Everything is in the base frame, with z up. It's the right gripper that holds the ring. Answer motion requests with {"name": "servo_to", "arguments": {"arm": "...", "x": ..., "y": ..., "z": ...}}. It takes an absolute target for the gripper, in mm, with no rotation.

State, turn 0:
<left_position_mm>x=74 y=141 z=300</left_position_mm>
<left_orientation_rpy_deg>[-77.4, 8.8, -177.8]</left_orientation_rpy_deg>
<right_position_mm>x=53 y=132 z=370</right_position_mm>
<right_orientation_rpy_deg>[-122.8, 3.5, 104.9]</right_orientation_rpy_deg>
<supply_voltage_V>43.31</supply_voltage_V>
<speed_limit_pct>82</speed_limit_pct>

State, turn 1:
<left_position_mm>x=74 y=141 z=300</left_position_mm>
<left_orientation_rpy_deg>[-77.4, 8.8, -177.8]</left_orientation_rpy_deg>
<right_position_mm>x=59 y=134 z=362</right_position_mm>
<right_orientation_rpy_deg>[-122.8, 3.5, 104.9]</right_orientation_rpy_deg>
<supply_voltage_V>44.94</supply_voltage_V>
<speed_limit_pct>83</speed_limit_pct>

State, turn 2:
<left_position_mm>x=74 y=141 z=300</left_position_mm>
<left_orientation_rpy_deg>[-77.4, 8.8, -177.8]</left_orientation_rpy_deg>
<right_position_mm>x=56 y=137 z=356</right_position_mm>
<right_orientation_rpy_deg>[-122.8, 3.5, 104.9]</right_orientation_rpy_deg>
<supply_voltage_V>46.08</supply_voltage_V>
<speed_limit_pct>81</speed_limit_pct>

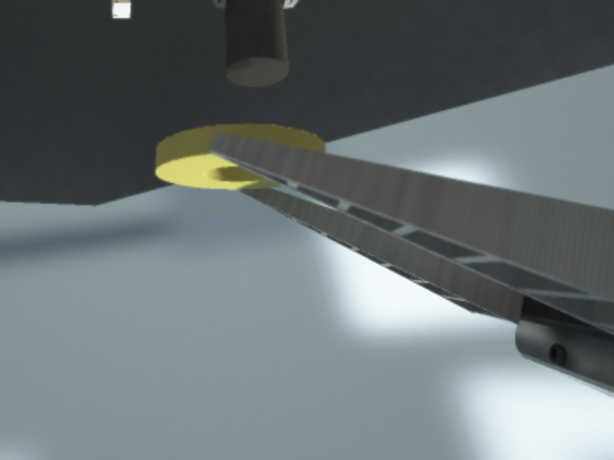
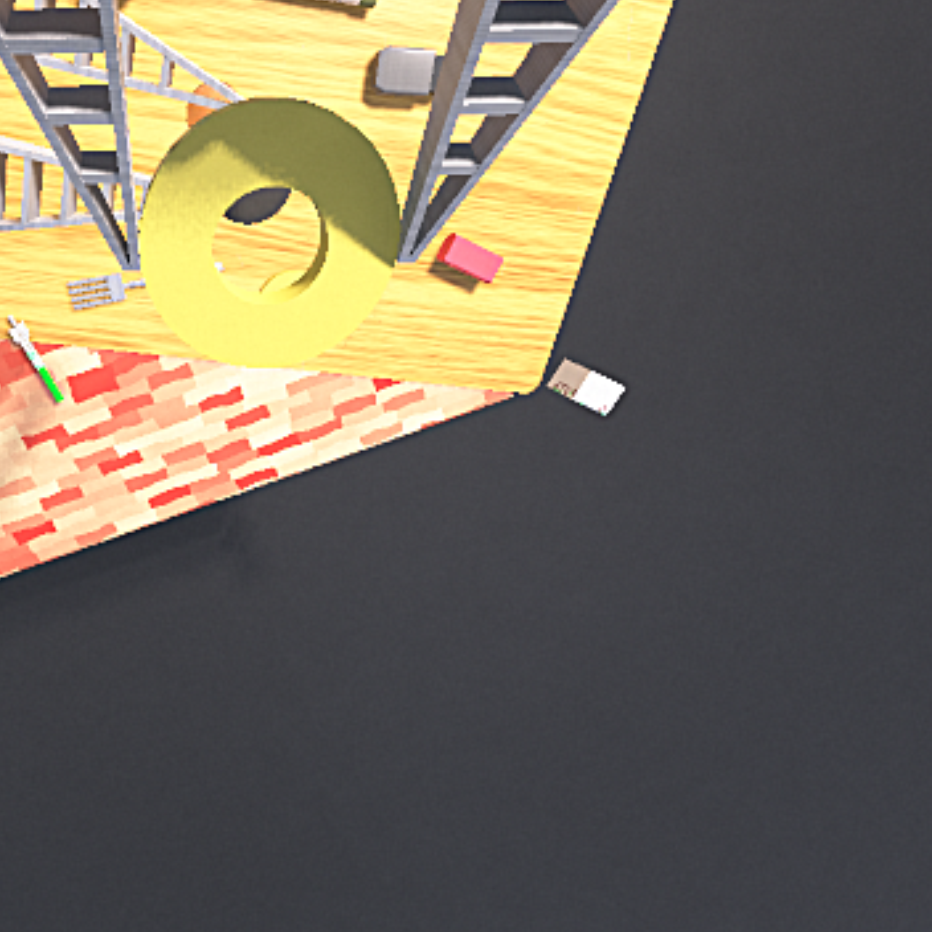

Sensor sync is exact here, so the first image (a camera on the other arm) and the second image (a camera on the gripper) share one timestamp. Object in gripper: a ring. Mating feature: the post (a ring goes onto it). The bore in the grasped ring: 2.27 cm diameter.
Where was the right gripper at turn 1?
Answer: x=59 y=134 z=362
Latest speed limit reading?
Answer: 81%
